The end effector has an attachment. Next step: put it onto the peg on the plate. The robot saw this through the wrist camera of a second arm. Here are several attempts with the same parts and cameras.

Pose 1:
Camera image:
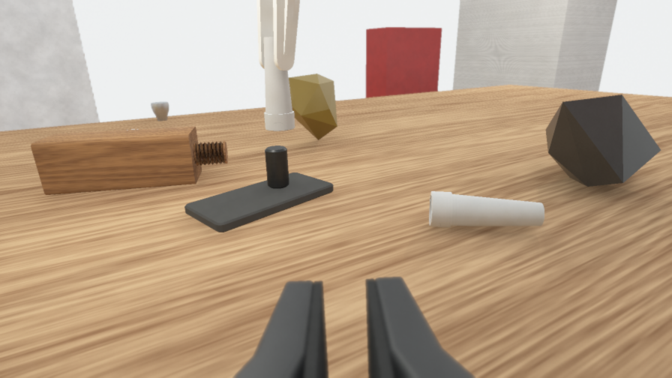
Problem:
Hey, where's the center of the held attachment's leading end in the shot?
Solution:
x=280, y=128

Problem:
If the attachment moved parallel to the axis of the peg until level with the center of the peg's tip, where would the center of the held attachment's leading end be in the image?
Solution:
x=281, y=146

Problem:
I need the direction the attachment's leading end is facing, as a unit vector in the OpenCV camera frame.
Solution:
[0.02, 0.94, 0.33]

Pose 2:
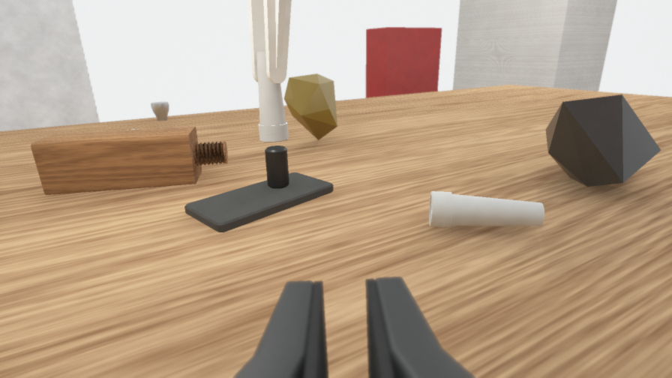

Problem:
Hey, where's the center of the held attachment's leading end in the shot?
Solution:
x=274, y=139

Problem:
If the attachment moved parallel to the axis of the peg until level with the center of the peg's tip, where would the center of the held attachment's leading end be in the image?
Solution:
x=274, y=144

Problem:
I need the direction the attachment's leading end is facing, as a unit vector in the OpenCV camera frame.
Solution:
[0.04, 0.95, 0.31]

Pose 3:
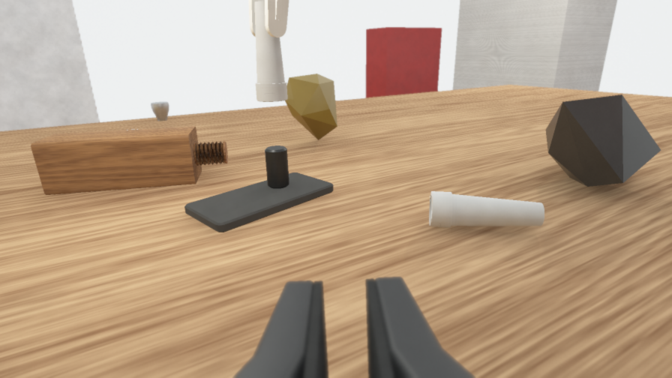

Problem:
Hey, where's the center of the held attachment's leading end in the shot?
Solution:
x=272, y=100

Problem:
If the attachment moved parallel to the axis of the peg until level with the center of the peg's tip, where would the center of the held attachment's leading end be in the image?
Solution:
x=275, y=147

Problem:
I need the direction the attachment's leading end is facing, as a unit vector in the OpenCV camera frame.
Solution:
[0.02, 0.94, 0.34]

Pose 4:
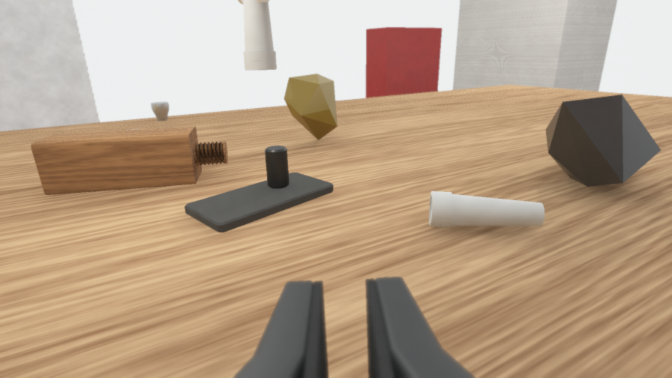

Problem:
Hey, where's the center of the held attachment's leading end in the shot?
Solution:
x=260, y=69

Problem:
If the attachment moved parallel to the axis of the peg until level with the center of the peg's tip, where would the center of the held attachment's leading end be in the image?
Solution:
x=267, y=148

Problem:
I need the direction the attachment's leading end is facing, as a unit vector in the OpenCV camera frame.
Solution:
[0.02, 0.95, 0.32]

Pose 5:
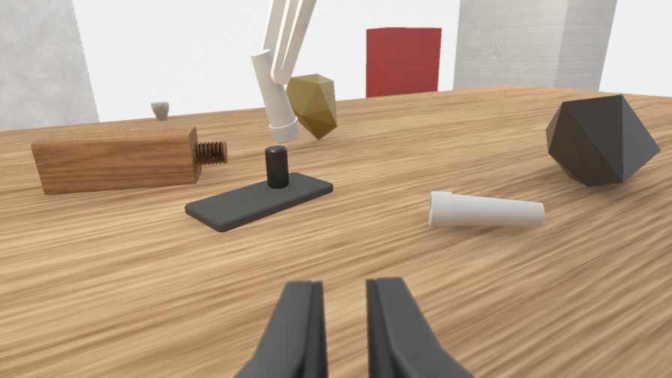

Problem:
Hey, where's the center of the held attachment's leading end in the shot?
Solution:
x=288, y=136

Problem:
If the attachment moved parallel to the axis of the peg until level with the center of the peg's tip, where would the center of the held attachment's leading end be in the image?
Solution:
x=288, y=144

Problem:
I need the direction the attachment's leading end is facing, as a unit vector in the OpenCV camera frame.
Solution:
[0.24, 0.83, 0.51]

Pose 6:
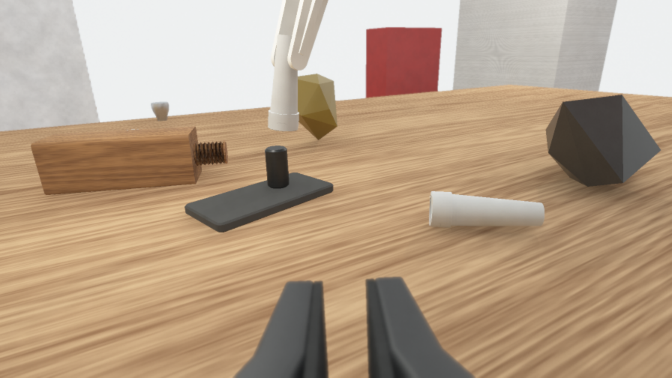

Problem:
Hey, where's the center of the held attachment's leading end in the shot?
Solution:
x=283, y=128

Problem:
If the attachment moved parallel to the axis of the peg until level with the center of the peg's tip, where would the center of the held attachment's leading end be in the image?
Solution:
x=284, y=147

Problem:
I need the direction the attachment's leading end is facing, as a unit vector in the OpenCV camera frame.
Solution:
[-0.10, 0.93, 0.35]

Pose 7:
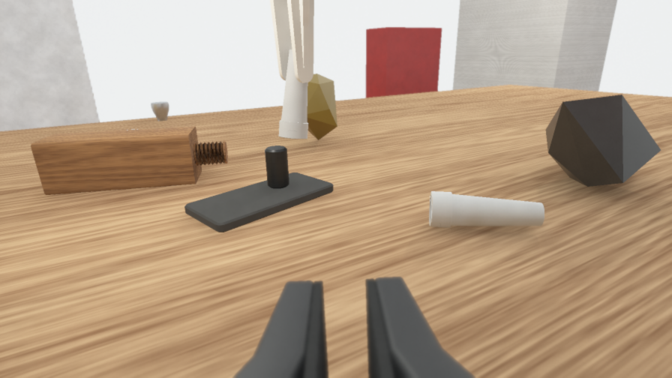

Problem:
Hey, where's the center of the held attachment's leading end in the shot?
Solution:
x=293, y=137

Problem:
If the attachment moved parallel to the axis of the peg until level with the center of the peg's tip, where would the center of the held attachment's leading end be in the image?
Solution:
x=293, y=144

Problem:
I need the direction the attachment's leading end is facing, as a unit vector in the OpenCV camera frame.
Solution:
[-0.09, 0.97, 0.21]
